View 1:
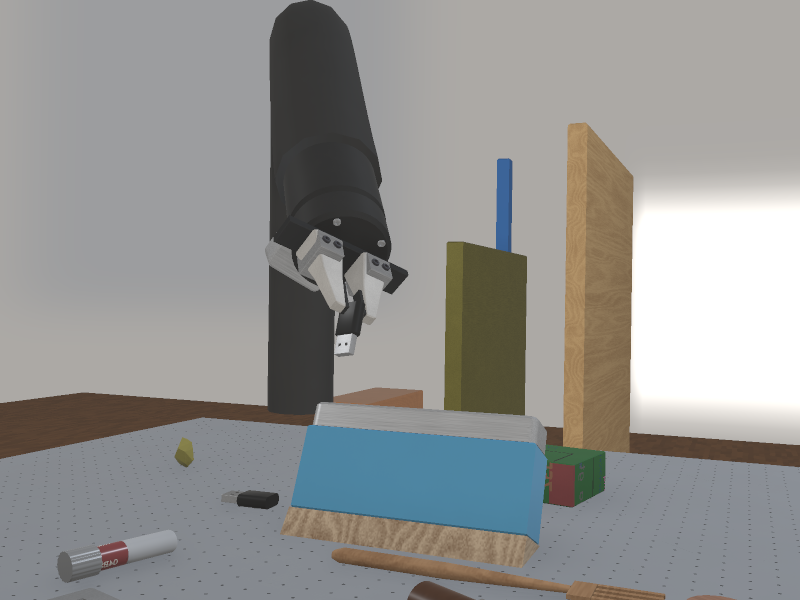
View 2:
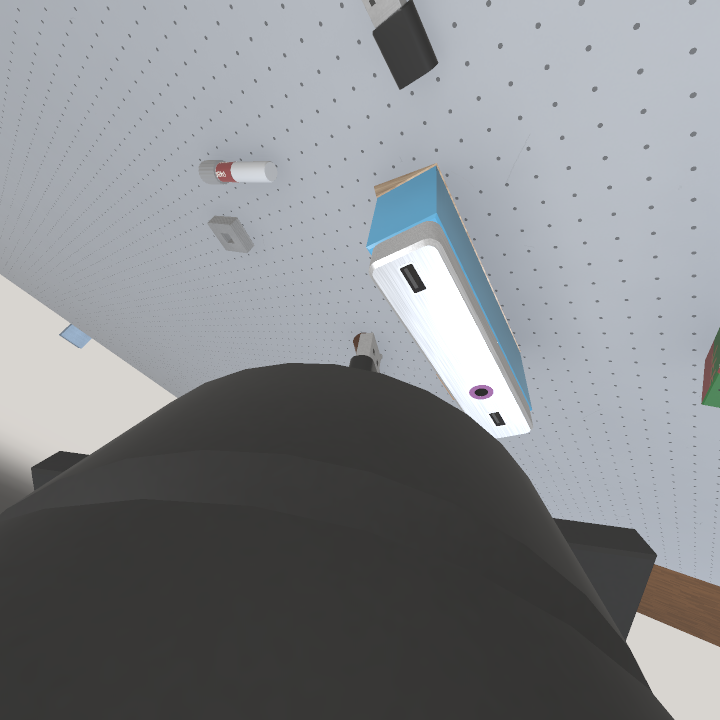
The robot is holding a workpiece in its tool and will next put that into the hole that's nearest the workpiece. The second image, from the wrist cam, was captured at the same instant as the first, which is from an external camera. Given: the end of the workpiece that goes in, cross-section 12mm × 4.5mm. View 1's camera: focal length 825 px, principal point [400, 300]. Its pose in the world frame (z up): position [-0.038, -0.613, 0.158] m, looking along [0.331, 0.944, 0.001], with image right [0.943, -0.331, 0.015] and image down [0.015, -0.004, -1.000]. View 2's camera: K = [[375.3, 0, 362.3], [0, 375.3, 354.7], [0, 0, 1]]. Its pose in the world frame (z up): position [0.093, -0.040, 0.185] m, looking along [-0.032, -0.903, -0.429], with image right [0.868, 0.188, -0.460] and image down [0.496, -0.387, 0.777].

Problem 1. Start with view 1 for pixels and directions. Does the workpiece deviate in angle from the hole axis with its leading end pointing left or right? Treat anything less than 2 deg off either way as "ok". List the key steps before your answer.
Leading end at [343, 354]
30 mm back along its center line: [352, 307]
If it were straight, that would be at [353, 307]
The difference has a component of 1.0 px left
At about 1.69 px/mm, that's 1.0 / 1.69 = 0.6 mm
Its rear end leans asin(0.6 / 30) = 1° that way, so its leading end points right
Answer: ok

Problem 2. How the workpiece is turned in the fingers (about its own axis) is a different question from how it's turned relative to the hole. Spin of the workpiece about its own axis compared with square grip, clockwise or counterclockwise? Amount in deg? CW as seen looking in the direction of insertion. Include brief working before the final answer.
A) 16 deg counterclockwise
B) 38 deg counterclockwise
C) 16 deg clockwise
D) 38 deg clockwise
Across its leading end, its midline runs from [336, 355] to [351, 353]
Square in the fingers, that would run from [338, 356] to [349, 352]
So it's rolled about 16° counterclockwise
Answer: A

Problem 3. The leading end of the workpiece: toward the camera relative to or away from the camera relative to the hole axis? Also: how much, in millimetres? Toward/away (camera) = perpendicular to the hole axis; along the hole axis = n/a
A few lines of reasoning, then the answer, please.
View 1: leading end at [343, 354], hole at [343, 409]
View 2: leading end at [371, 345], hole at [413, 278]
Let g be the gap along the axis, d the offset away from view 1's camera, and s the offset to the right in view 1
s ≈ -6.3 mm
In view 1 it looks 30.7 mm out along the axis: 0.97 g - 0.24 d = 30.7
In view 2 it looks -12.7 mm across the axis (right is positive): 0.55 d + 0.83 s = -12.7
Solving: g = 28.3 mm, d = -13.6 mm
Answer: 13.6 mm toward

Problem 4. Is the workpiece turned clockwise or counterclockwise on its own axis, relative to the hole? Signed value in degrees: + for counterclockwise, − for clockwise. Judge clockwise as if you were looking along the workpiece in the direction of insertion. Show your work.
Across its leading end, its midline runs from [336, 355] to [351, 353]
Matched to the hole, that would run from [334, 354] to [353, 355]
So it's rolled about 18° clockwise
Answer: -18

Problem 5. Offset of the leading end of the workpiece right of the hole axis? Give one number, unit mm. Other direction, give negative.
-6.3
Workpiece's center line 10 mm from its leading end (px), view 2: [367, 367]
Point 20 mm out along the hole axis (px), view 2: [410, 314]
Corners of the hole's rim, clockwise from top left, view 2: [399, 268], [411, 263], [426, 288], [414, 293]
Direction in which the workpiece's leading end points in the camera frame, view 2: [0.14, -0.71, 0.69]
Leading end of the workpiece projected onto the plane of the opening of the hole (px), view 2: [379, 294]
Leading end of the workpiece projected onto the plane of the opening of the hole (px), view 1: [334, 401]
